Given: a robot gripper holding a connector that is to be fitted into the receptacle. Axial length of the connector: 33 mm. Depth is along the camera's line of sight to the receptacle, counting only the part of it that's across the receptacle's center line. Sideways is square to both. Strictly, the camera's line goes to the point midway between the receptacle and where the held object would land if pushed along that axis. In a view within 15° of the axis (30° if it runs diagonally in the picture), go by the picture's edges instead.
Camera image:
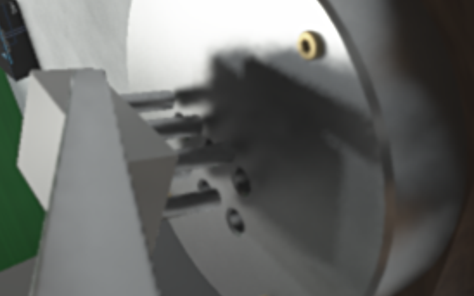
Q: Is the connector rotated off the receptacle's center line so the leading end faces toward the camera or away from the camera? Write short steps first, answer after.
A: If it were straight, the connector would be seen about 63° from end-on
It's seen about 56° from end-on
Its back end leans 63 - 56 = 7° toward the camera, so its leading end points away from the camera
Answer: Away
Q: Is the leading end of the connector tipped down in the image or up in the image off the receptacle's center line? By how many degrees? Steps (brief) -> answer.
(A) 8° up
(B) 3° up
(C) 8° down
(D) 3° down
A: Leading end at (191, 147)
30 mm back along its center line: (70, 163)
If it were straight, that would be at (68, 186)
The difference has a component of 20.4 px up in the image
At about 4.77 px/mm, that's 20.4 / 4.77 = 4.3 mm
Its back end leans asin(4.3 / 30) = 8° that way, so its leading end points down in the image
Answer: C
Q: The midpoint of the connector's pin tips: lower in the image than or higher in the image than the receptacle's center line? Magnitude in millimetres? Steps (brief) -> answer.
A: Leading end at (191, 147), receptacle at (207, 173)
Gap along the axis ≈ 2.8 mm
Pushed straight in, it lands at (201, 143)
Its miss has a component of 29.6 px up in the image
Scale that way ≈ 4.31 px/mm
Offset = 29.6 / 4.31 = 6.9 mm
Answer: Higher, 6.9 mm
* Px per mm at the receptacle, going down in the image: 4.3
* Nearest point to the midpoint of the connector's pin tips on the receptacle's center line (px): (197, 177)
